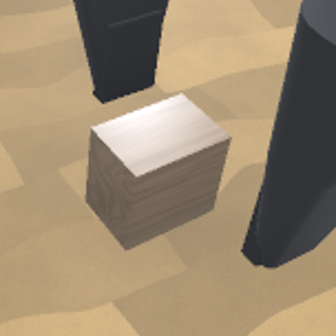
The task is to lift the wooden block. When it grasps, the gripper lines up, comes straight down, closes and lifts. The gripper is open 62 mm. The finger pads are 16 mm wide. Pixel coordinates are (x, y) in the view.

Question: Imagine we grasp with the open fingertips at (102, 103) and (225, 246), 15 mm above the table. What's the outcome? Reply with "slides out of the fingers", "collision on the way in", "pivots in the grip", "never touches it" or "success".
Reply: success
